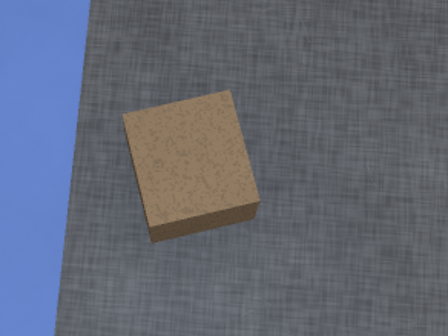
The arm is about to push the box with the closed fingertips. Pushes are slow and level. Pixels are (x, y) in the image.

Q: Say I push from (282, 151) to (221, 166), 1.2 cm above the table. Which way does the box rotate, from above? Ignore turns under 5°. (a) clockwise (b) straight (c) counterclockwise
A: b

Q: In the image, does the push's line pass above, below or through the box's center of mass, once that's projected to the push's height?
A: Through it

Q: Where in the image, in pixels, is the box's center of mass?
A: (189, 168)
